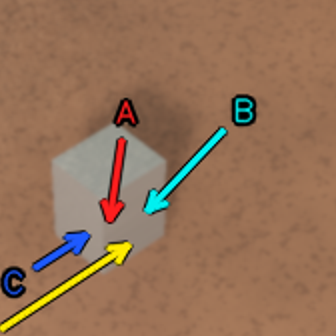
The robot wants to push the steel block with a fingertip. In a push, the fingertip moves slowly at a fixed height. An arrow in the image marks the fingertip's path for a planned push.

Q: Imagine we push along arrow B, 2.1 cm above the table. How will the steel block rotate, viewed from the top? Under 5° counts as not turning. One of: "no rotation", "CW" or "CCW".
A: CW
